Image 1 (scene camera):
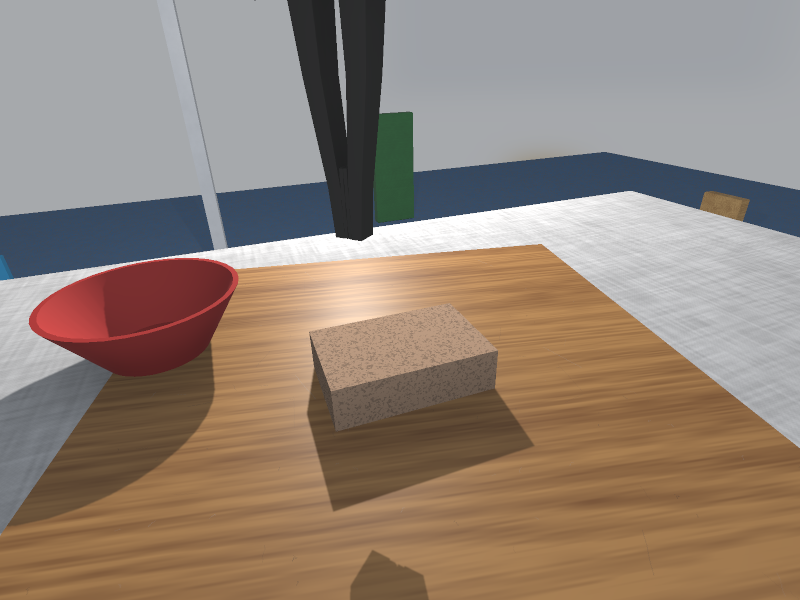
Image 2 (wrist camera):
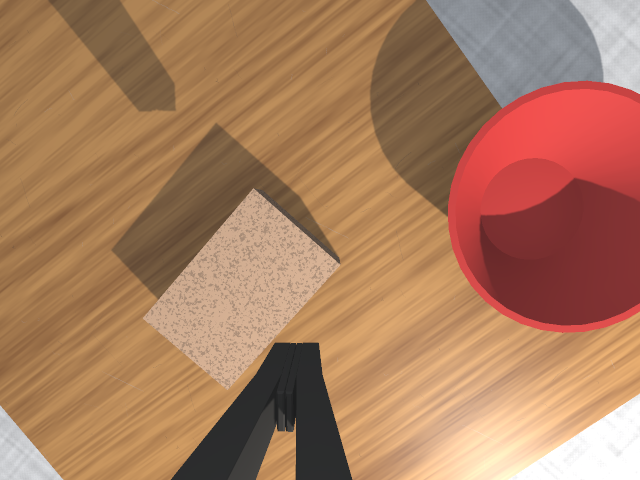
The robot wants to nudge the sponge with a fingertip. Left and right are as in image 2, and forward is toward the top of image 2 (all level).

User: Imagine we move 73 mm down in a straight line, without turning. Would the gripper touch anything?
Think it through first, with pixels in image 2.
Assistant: Path of the gripper's tip: (296, 357) to (308, 306)
Height above the table: 78 mm to 4 mm
After 52 mm, a finger hits the sponge at (302, 306).
Answer: Yes
